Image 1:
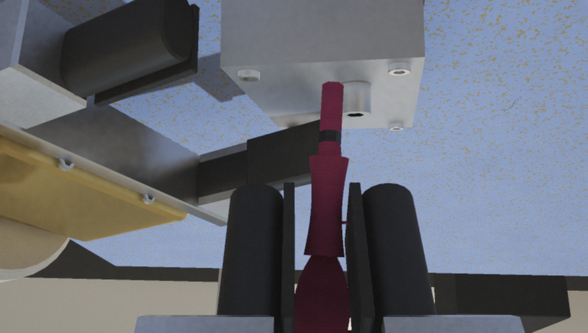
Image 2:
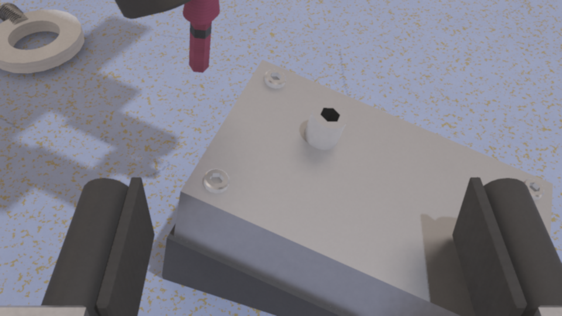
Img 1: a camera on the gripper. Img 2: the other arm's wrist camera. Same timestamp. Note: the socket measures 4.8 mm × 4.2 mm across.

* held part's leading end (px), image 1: (333,84)
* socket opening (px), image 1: (355,115)
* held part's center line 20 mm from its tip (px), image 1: (328,180)
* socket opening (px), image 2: (330,114)
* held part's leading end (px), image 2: (198,66)
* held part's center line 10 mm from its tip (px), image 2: (200,32)
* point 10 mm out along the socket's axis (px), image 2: (343,83)
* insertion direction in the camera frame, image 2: [-0.22, 0.60, 0.77]
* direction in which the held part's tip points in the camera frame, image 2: [-0.15, 0.59, 0.80]
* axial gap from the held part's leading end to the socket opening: 0.000 m
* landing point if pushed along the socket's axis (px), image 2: (198,67)
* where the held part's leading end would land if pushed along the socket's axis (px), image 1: (333,83)

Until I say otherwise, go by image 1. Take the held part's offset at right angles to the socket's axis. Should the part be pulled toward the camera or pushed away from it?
pushed

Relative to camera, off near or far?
Near

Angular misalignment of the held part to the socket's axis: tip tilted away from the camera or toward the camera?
away

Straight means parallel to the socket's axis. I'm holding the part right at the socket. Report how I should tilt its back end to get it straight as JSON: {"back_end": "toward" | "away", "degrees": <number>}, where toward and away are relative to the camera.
{"back_end": "away", "degrees": 3}

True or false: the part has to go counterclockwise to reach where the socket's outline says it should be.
True.

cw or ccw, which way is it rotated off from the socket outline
cw

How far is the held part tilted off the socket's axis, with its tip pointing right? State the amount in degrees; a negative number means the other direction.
3
